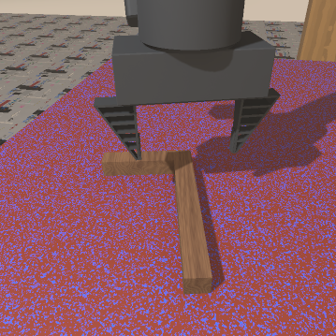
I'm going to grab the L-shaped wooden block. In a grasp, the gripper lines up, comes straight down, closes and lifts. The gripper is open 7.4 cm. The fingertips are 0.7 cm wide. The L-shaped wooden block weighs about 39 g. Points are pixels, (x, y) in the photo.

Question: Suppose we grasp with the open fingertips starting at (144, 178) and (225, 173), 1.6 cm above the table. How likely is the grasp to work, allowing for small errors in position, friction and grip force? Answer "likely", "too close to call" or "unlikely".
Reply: too close to call
